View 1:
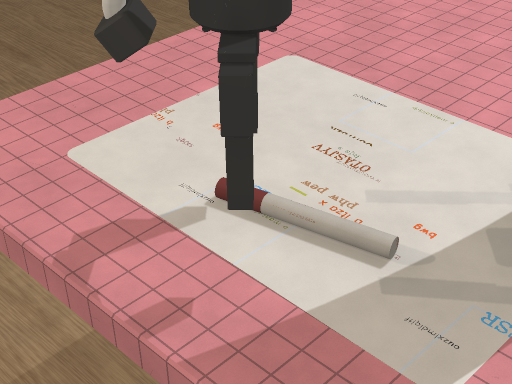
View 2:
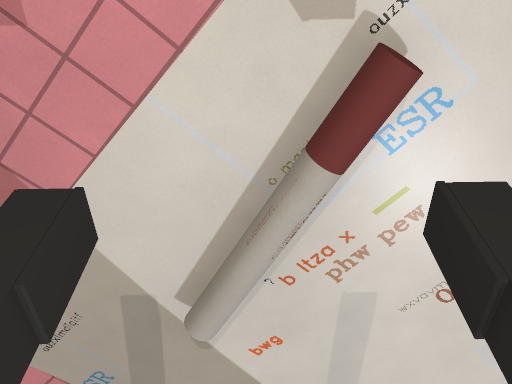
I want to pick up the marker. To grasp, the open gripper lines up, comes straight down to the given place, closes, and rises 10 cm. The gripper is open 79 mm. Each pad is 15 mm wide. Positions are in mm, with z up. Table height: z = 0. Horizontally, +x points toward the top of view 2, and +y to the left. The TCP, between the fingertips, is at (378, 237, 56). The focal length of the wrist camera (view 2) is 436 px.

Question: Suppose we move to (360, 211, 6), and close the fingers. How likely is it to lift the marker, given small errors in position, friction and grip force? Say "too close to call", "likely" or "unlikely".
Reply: likely

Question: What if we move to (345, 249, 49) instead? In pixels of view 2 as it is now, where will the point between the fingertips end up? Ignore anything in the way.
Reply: (217, 286)

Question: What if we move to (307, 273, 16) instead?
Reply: (168, 292)

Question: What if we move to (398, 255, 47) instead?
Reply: (179, 114)

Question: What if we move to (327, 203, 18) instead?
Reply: (349, 259)

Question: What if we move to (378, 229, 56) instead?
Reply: (295, 210)

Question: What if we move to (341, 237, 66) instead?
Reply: (258, 344)

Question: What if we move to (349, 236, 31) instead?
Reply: (263, 235)
